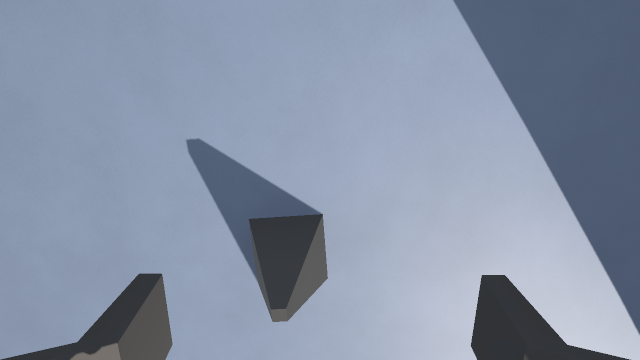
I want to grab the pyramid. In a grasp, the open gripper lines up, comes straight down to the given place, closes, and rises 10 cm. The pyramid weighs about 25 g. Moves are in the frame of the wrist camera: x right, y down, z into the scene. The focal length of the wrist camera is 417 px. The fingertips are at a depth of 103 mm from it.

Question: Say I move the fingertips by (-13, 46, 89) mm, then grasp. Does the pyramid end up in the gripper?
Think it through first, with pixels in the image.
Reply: Open fingertips: (211, 349) and (376, 349)
Their height above the table: 32 mm
Way in: clear.
Between the pads: nothing. They close 14 mm to the side of it.
Answer: No.
